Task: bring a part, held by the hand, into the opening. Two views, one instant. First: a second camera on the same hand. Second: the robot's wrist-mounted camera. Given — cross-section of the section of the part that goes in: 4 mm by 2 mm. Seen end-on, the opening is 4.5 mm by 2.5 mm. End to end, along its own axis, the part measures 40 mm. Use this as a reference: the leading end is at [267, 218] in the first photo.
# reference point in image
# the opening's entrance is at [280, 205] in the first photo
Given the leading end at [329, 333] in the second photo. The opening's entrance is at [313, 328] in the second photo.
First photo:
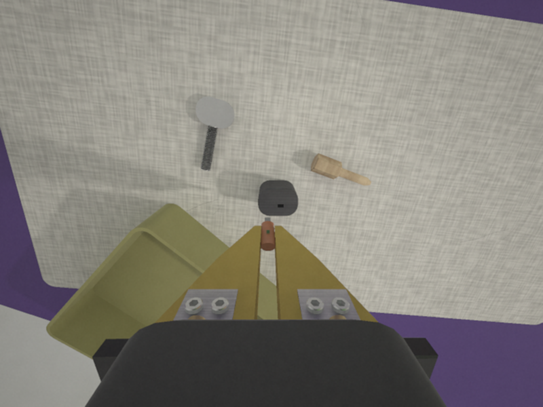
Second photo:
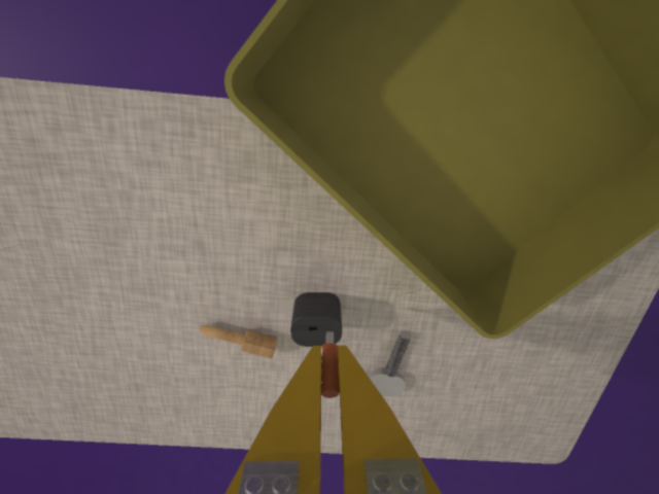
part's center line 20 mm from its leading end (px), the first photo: [267, 230]
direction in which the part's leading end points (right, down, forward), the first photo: [-0.02, -0.30, 0.95]
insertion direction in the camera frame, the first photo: [-0.01, -0.33, 0.94]
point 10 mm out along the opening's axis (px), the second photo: [312, 340]
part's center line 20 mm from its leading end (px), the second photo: [330, 360]
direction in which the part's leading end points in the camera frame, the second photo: [0.00, -0.44, 0.90]
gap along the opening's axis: 11.2 mm
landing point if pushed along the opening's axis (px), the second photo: [329, 320]
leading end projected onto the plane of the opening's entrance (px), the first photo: [267, 212]
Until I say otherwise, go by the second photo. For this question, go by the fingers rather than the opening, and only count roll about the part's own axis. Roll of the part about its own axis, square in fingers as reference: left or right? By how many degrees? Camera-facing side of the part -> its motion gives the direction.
Can't tell exactly from this view: probably between 20 degrees left and 22 degrees right. A closer look or another angle would help.
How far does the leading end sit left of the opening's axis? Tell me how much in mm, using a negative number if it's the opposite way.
-9.3
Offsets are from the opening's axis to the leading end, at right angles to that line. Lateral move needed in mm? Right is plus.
-9.3 mm
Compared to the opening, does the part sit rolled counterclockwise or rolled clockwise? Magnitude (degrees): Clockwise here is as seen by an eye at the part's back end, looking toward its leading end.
Unclear from this view: somewhere between 21 degrees clockwise and 21 degrees counterclockwise. I'd look again from closer, or from another side.
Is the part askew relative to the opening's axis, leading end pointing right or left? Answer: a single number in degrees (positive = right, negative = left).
+1
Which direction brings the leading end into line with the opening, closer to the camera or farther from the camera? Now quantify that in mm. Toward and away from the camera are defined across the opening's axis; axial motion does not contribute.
5.7 mm farther
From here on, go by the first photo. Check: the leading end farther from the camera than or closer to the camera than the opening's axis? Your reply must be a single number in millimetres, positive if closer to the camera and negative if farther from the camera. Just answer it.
-4.6
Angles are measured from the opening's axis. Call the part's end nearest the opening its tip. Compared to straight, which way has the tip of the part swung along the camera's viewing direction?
Away from the camera
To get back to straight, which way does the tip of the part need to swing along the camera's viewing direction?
Toward the camera
